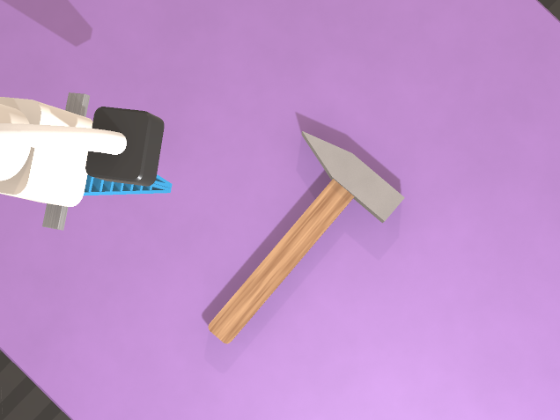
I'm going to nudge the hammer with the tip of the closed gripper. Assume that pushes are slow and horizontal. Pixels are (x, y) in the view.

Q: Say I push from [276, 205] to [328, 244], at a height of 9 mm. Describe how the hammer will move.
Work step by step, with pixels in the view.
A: In the view, it goes mostly right.
The center of mass is at [349, 187].
The push's line passes below the center of mass.
Pushing right, below the center of mass, turns it counterclockwise.
Answer: It slides, and turns counterclockwise by about 35° (seen from above).
